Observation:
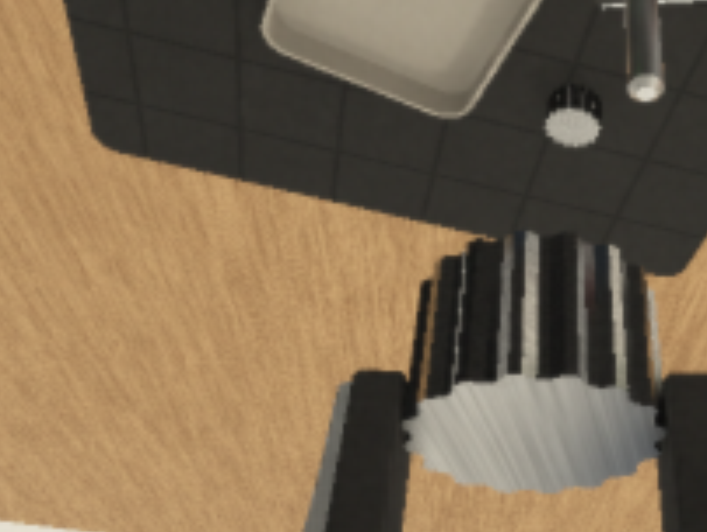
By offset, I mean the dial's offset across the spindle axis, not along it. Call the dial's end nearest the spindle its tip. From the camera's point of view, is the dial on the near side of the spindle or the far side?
The far side.

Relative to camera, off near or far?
Far

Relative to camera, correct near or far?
Near

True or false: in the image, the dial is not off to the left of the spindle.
False

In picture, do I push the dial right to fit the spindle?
Yes
